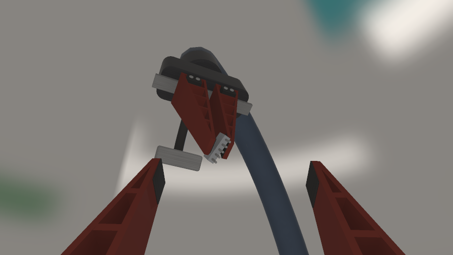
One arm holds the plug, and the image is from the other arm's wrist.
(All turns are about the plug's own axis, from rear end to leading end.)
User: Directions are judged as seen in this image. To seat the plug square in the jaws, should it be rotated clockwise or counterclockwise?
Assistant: Counterclockwise
